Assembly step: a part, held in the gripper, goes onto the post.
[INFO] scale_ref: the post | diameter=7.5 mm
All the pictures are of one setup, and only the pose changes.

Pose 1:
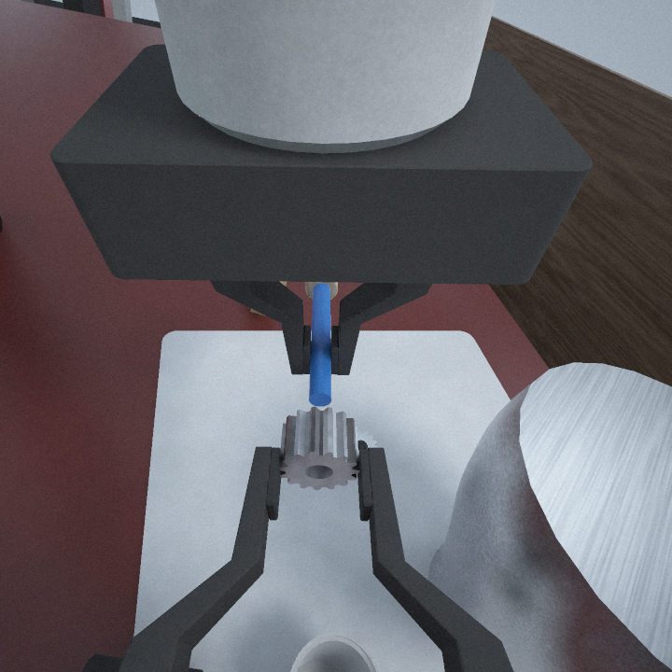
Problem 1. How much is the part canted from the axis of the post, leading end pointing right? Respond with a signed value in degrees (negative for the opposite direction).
0.0
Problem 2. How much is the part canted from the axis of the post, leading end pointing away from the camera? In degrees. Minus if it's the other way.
-0.1
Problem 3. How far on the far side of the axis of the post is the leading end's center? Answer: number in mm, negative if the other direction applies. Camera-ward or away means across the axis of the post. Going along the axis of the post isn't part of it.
-0.2
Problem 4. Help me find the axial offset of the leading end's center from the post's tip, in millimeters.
10.8

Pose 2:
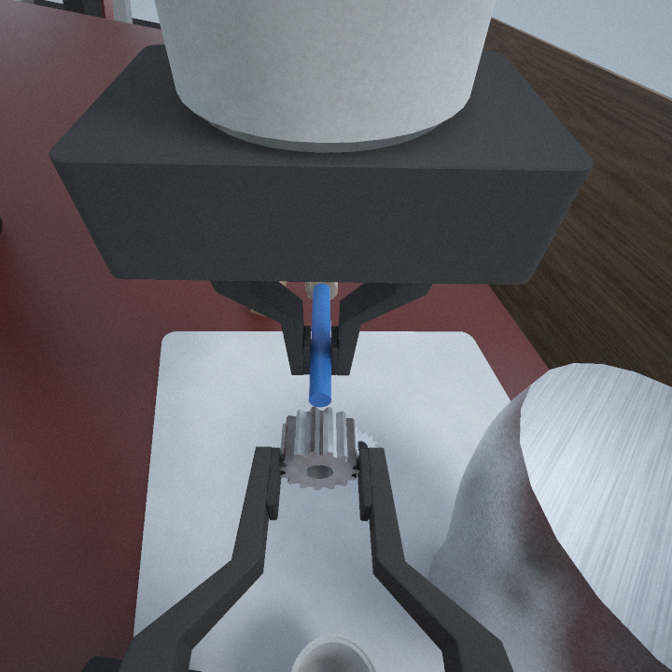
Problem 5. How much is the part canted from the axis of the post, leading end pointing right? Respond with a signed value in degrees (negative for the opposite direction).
0.0
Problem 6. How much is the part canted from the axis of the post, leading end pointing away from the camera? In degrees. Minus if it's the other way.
0.0
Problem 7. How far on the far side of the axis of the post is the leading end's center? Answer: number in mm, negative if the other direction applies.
0.0
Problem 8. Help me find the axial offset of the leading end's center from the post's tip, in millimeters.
10.5

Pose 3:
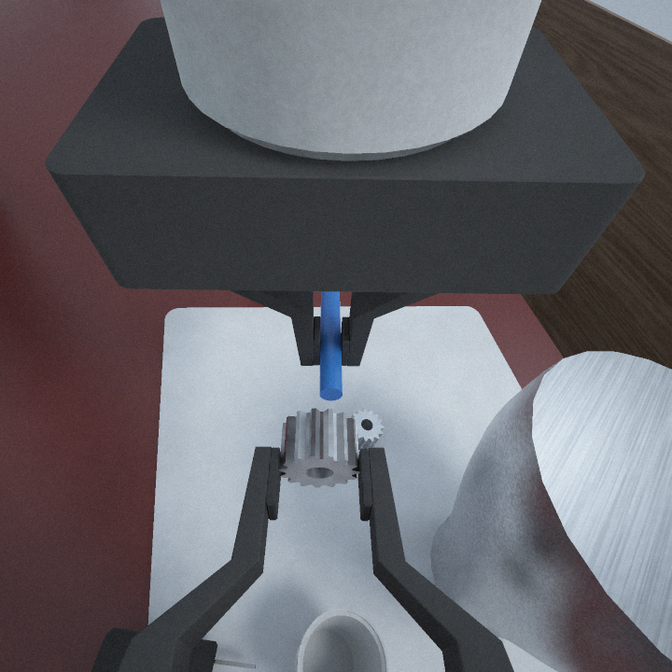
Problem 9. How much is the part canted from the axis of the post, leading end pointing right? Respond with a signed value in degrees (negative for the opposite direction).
-0.1
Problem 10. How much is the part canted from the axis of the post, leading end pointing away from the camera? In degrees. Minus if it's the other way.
-0.1
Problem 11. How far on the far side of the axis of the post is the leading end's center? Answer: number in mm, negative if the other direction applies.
1.1
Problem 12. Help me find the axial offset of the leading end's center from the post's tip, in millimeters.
10.9

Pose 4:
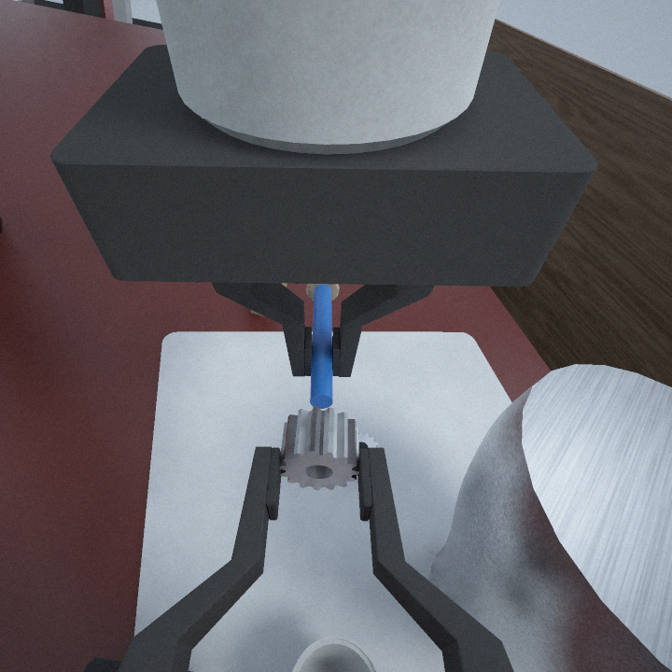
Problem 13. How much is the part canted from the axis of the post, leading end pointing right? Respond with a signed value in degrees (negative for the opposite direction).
2.2
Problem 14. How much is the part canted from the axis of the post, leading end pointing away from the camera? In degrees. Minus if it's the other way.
0.1
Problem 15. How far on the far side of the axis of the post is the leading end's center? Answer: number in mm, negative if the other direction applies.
0.0
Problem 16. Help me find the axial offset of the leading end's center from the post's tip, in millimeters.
9.9

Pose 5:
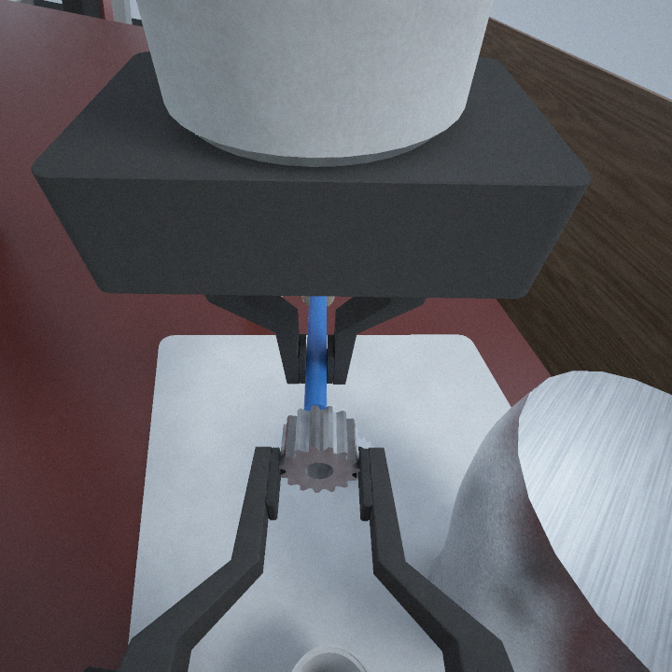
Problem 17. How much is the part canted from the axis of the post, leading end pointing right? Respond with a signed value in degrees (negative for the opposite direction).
0.3
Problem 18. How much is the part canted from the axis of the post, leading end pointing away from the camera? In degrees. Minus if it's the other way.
5.6
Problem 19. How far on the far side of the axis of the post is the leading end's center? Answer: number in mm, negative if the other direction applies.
-0.1
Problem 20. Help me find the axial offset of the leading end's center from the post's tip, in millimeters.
7.1

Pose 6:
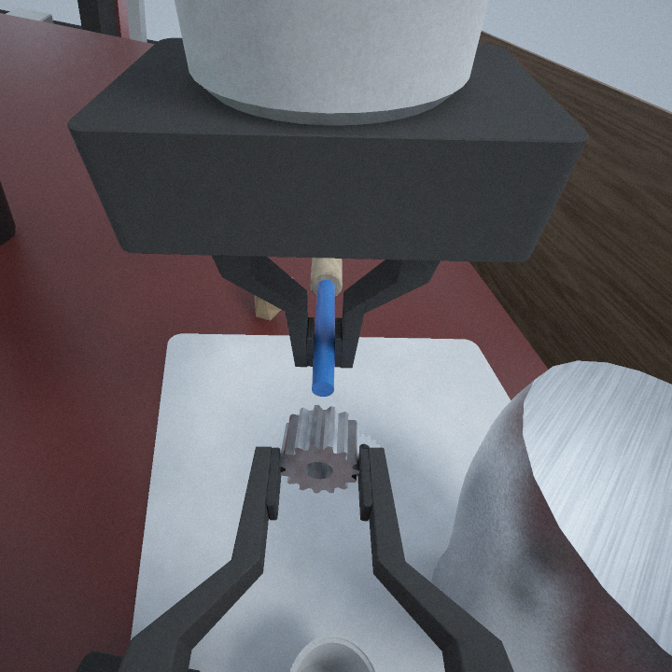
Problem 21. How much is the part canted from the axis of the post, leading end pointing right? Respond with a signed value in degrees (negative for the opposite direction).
2.6
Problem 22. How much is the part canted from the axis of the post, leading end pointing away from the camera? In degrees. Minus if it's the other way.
5.0
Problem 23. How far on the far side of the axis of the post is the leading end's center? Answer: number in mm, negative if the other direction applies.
3.4
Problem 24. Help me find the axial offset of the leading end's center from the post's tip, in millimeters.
13.4

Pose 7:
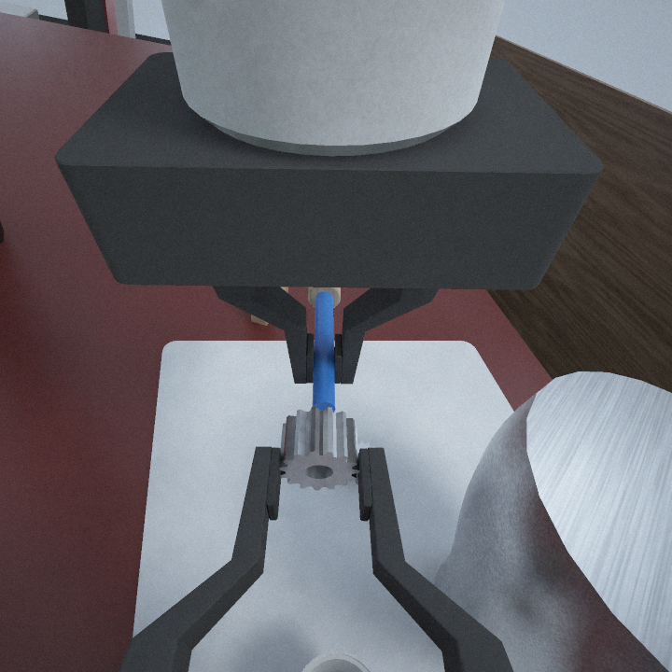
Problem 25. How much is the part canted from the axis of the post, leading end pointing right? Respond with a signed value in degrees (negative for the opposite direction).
0.0
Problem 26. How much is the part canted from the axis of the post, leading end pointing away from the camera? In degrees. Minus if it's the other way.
-1.4
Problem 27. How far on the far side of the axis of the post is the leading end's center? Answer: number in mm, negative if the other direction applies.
-0.3
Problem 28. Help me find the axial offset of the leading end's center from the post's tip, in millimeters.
7.4

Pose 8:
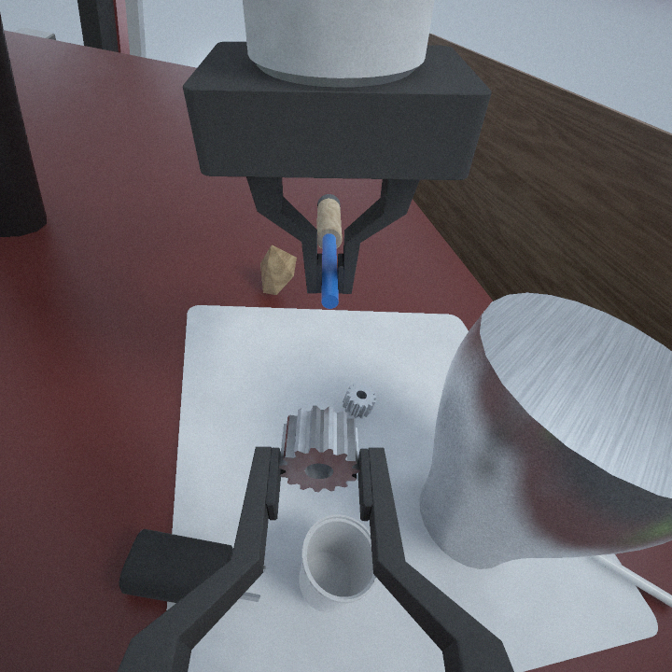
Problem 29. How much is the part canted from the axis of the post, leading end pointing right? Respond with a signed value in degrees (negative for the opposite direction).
0.9
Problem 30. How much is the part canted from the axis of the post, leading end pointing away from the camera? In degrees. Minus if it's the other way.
0.1
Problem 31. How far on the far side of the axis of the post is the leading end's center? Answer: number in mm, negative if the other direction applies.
-0.4
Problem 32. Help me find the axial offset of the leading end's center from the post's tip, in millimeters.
67.5
